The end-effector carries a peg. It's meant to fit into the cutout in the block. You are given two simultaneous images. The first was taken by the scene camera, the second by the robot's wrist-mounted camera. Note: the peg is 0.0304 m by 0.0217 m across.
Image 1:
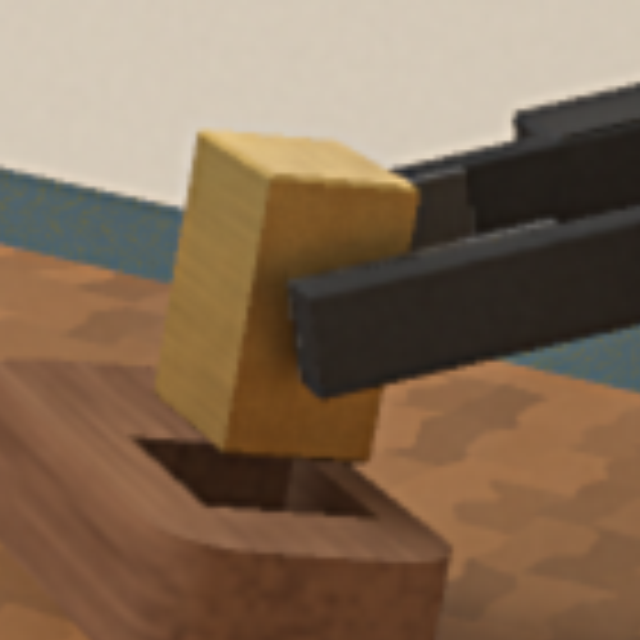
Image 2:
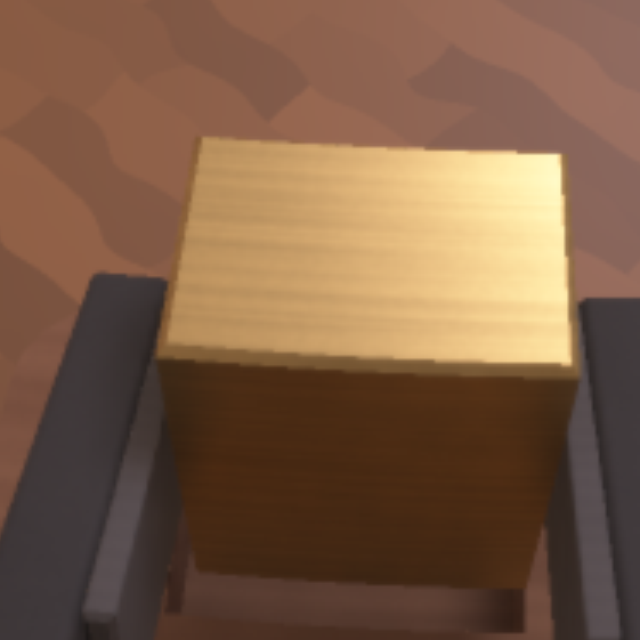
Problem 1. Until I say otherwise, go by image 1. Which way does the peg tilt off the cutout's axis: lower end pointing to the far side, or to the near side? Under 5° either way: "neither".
neither

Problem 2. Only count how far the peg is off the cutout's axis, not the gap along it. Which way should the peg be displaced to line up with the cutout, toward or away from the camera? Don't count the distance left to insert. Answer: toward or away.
toward

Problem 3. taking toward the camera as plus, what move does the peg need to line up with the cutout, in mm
+2 mm

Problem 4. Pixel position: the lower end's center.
(258, 430)

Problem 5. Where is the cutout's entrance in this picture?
(251, 476)

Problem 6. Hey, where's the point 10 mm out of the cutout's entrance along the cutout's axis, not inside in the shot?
(263, 409)

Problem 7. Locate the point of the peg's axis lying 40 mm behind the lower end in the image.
(306, 157)

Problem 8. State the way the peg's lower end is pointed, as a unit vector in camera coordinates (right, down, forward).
[-0.12, 0.96, 0.26]

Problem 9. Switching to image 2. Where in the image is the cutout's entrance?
(351, 512)

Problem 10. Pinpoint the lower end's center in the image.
(366, 488)

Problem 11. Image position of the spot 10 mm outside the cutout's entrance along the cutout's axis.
(351, 467)

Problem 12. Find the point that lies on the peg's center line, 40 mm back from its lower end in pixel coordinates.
(374, 248)

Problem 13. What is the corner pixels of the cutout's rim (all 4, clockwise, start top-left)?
(196, 395), (522, 411), (525, 633), (164, 613)

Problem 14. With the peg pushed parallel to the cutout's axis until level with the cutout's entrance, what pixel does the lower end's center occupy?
(366, 517)

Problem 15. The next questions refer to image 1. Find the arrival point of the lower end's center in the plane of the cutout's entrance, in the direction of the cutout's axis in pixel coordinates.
(251, 474)
